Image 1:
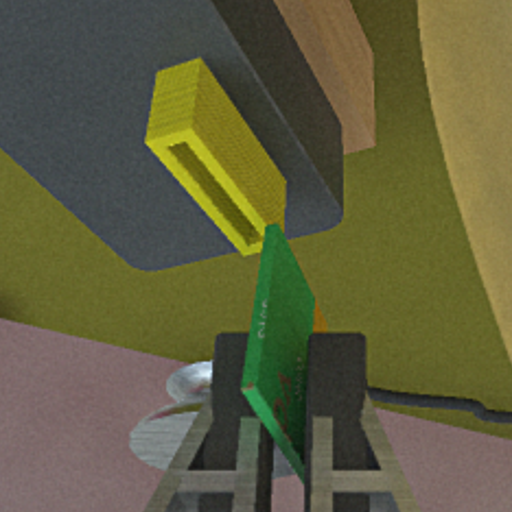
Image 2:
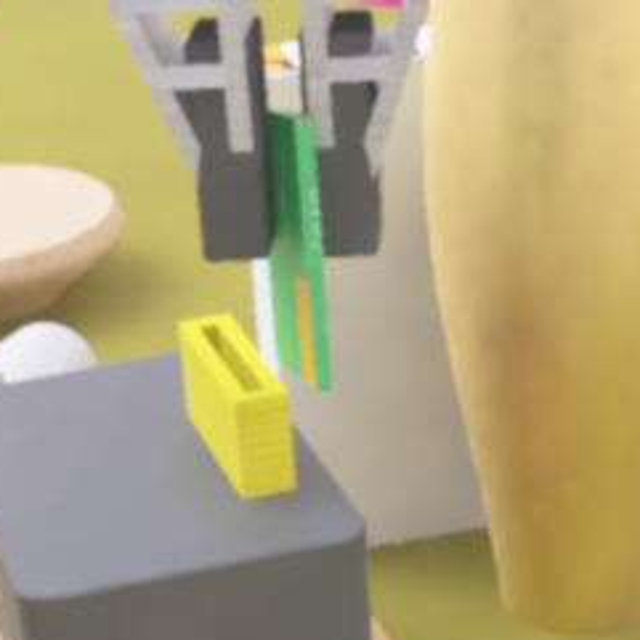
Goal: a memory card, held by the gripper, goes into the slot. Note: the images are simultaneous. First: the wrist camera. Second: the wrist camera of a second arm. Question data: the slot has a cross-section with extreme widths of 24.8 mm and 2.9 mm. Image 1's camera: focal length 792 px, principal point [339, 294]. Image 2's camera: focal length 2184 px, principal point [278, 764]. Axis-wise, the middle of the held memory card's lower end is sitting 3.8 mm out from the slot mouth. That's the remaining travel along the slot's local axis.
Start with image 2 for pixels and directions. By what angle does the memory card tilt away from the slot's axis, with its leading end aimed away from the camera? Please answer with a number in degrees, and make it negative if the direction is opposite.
-13
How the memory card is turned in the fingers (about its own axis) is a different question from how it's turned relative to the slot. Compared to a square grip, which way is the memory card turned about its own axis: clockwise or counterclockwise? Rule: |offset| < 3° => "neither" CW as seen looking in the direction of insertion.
counterclockwise
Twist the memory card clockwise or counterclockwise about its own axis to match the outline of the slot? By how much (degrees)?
4° counterclockwise
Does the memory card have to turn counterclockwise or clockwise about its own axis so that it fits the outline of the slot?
counterclockwise
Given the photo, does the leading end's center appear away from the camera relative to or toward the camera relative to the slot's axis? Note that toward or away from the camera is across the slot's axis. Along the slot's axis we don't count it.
toward
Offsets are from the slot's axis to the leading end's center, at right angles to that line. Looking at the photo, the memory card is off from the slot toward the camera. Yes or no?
Yes
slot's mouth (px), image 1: [220, 198]
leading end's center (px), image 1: [298, 277]
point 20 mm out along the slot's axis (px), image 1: [208, 314]
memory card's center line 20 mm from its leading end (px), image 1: [289, 372]
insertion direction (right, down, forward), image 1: [0.00, -0.85, 0.53]
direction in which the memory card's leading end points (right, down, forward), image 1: [0.03, -0.71, 0.70]
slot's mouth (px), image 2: [231, 356]
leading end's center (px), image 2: [303, 374]
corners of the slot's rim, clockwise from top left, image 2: [197, 325], [217, 321], [267, 388], [245, 392]
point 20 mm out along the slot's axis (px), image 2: [218, 210]
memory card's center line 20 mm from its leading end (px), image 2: [289, 212]
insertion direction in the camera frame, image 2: [0.07, 0.83, 0.55]
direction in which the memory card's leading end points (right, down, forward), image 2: [0.08, 0.93, 0.35]
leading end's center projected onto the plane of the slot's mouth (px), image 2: [304, 401]
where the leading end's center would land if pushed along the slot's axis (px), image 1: [299, 258]
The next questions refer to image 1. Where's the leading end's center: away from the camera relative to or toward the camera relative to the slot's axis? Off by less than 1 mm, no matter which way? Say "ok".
away
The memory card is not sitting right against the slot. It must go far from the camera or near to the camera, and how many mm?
Near to the camera, by 14 mm.
